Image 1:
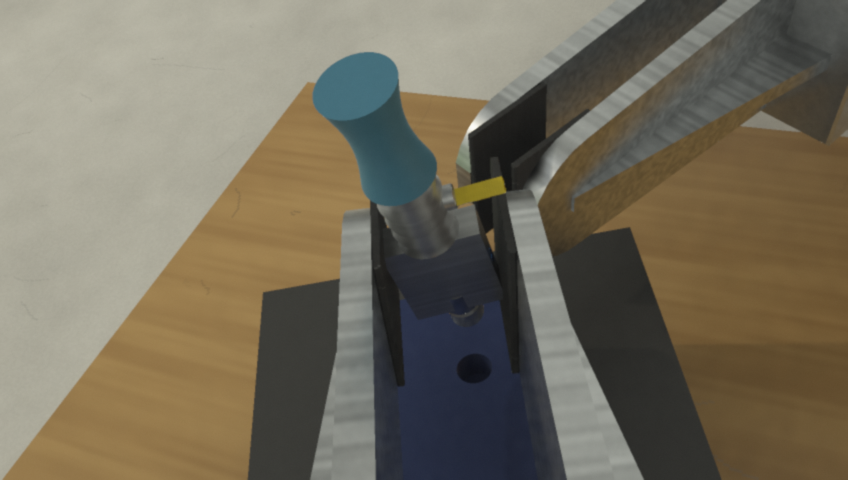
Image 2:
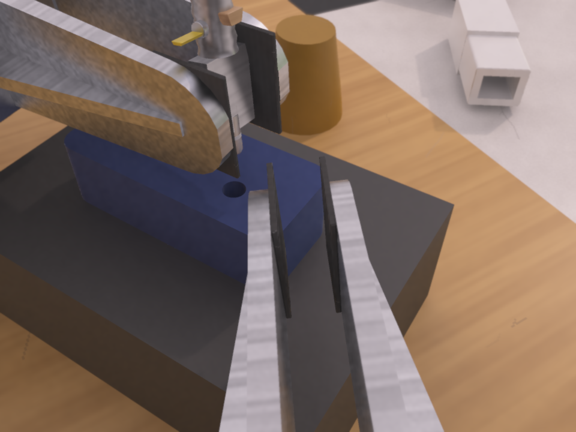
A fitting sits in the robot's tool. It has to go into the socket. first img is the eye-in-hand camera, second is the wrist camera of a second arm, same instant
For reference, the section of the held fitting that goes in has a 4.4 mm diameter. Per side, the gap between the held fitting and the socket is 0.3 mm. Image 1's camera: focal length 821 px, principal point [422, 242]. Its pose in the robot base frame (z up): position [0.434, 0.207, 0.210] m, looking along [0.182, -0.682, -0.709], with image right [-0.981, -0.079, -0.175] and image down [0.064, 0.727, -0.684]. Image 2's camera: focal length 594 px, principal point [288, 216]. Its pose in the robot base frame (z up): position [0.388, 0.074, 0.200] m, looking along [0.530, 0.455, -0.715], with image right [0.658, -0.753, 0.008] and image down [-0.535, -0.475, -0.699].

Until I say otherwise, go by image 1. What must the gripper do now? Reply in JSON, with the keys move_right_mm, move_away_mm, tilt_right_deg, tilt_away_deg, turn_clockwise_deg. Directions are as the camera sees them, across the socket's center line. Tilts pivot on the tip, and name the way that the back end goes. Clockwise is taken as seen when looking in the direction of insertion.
{"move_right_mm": -0.8, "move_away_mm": -0.8, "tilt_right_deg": 7, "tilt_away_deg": 9, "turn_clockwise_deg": 0}
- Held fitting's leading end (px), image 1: [468, 313]
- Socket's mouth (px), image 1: [474, 368]
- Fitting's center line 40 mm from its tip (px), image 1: [367, 111]
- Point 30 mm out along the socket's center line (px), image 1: [439, 216]
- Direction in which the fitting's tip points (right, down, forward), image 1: [0.28, 0.54, 0.80]
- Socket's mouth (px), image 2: [234, 189]
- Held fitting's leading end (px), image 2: [231, 151]
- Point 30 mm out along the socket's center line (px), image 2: [224, 60]
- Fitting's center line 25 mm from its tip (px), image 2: [214, 20]
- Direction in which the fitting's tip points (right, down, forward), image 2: [0.06, 0.82, 0.57]
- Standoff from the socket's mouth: 11 mm
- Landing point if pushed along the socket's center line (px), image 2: [234, 193]
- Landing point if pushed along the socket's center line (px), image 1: [479, 362]

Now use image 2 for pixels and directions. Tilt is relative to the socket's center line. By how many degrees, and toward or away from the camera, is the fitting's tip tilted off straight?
11 degrees, toward the camera.

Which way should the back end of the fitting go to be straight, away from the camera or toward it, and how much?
Toward the camera, 11 degrees.

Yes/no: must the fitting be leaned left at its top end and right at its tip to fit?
no

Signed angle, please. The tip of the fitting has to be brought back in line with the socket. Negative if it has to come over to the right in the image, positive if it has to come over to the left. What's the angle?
3°
